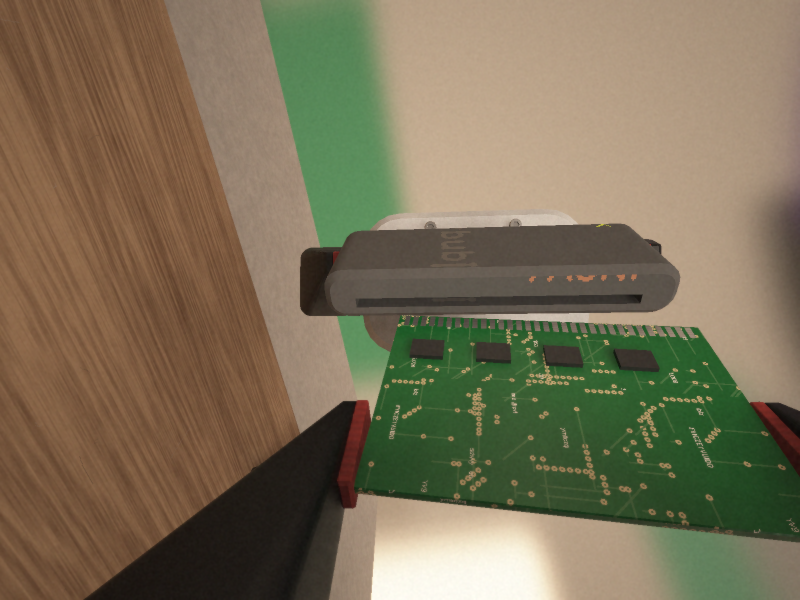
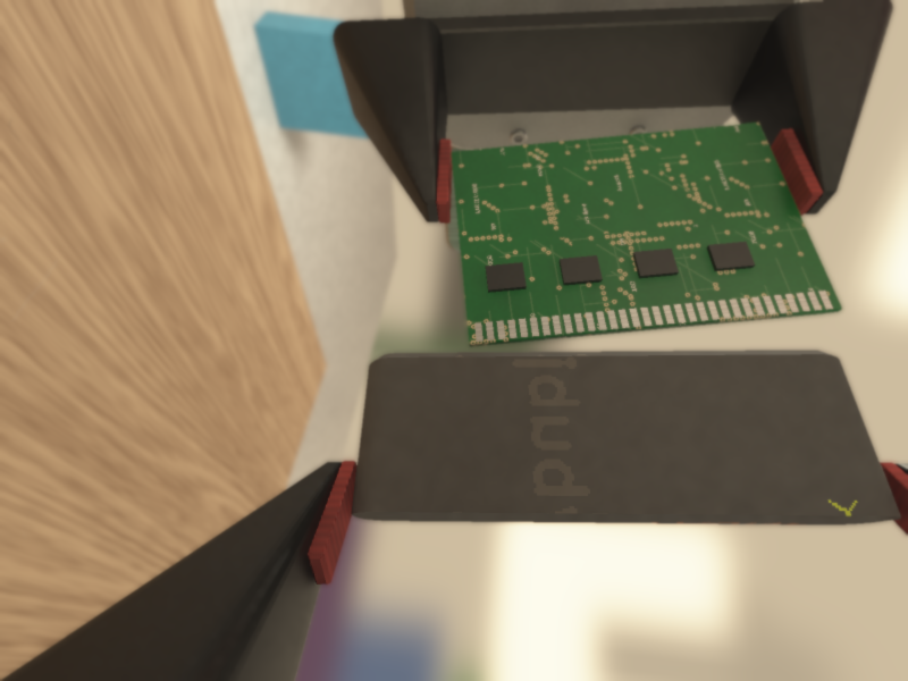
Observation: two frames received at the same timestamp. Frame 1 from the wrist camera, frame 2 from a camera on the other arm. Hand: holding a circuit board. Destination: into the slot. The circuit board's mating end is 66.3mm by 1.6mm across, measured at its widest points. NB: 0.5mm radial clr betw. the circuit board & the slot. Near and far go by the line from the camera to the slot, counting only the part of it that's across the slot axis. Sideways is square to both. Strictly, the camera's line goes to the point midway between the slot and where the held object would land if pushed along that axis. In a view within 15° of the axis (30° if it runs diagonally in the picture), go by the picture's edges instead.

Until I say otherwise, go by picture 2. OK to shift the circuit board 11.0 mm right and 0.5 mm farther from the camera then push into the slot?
Not yet. That move goes the wrong way. Swing the circuit board's tail end 4° right and 5° farther from the camera, pivoting on its leading end. Shift the circuit board 11.0 mm left and 0.5 mm farther from the camera. Then slide it straight in.
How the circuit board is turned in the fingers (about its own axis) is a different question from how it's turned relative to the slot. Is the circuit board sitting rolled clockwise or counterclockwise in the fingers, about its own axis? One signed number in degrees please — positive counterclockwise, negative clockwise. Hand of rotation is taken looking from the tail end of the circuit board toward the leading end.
0
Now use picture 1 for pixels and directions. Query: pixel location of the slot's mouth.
[495, 301]
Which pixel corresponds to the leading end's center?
[540, 323]
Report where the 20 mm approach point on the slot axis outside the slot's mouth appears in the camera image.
[507, 352]
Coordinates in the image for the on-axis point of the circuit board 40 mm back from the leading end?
[569, 480]
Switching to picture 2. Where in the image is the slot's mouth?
[593, 358]
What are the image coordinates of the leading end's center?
[654, 328]
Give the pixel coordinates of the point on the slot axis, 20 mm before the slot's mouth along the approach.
[582, 268]
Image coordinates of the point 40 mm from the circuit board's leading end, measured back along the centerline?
[608, 158]
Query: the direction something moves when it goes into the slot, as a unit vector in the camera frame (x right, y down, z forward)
[-0.01, 0.89, -0.46]
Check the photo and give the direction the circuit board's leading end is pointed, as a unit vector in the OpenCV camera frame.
[0.08, 0.91, -0.40]
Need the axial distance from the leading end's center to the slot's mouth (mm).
3.9 mm
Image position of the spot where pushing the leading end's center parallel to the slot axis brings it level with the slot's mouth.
[657, 348]
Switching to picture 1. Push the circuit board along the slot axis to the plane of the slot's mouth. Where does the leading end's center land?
[537, 314]
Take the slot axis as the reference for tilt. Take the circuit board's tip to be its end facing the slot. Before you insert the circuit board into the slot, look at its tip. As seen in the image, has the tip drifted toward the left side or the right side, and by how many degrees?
The right side, 6 degrees
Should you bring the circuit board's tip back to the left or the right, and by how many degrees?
The left, 6°
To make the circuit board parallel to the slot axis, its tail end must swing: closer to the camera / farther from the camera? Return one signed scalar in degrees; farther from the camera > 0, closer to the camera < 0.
-2
